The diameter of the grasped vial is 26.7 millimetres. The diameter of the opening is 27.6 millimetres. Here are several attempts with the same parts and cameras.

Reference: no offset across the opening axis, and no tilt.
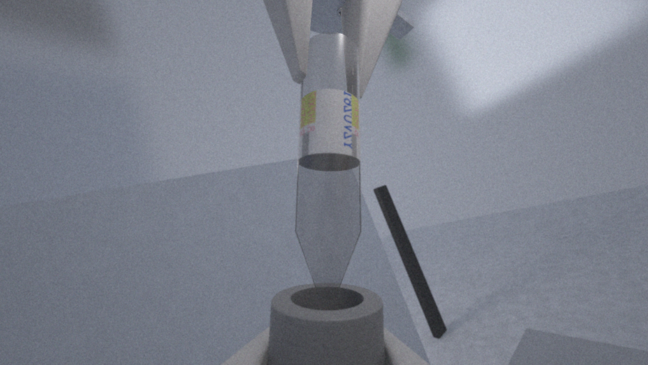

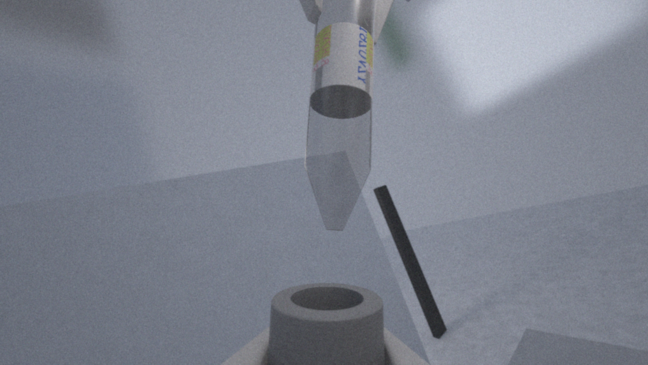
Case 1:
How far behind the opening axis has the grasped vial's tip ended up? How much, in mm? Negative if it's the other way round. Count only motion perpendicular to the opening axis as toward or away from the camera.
-4
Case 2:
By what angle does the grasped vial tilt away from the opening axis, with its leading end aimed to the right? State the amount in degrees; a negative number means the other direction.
-2.4
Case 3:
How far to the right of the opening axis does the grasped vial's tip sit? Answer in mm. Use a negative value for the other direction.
2
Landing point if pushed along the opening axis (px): x=333, y=299
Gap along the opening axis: 25 mm

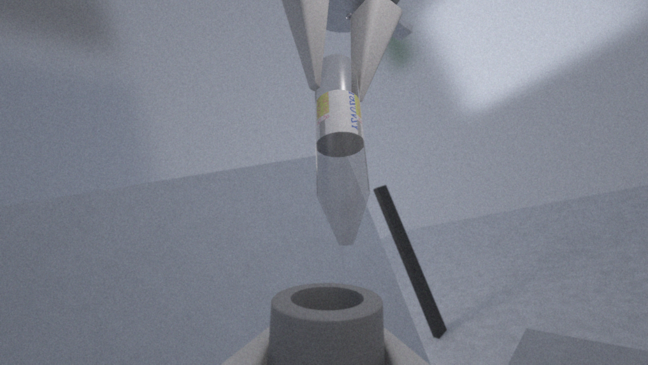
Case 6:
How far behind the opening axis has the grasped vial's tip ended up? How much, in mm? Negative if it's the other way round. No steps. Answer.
15
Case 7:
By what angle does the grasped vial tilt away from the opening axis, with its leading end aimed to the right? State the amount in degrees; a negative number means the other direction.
3.3
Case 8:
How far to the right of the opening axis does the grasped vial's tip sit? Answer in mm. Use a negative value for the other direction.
8
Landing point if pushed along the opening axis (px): x=346, y=286
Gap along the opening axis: 18 mm

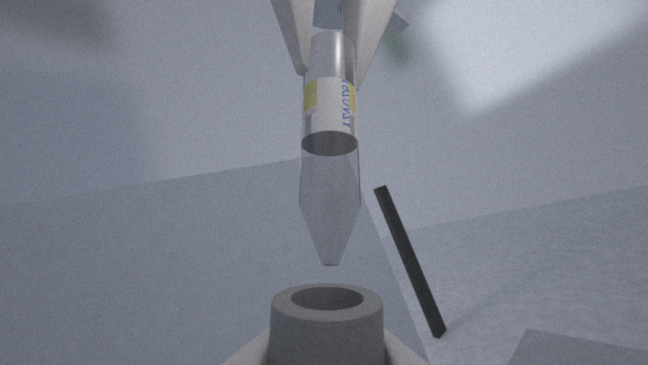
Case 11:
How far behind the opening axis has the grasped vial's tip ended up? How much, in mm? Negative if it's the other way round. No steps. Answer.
2
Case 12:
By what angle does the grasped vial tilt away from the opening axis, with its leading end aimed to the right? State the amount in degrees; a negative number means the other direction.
1.0
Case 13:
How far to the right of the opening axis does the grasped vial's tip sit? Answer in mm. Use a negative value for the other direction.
1
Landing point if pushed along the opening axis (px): x=330, y=294
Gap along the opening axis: 11 mm

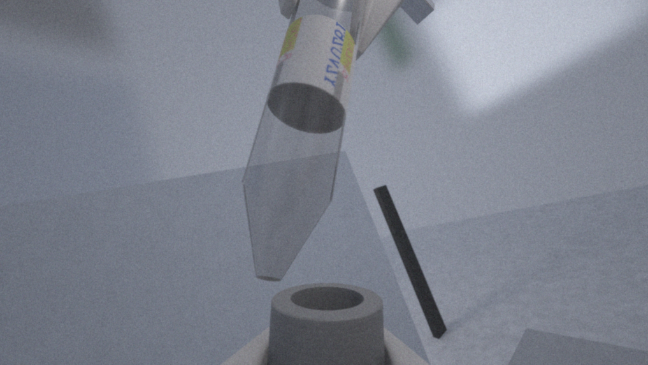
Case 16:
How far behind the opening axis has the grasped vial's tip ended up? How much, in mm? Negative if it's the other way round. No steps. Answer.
-25
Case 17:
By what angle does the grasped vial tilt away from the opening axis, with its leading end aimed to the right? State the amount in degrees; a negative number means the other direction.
-9.4
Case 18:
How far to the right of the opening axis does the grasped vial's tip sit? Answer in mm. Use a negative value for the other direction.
-19
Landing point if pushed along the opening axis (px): x=265, y=329
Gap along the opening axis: 12 mm
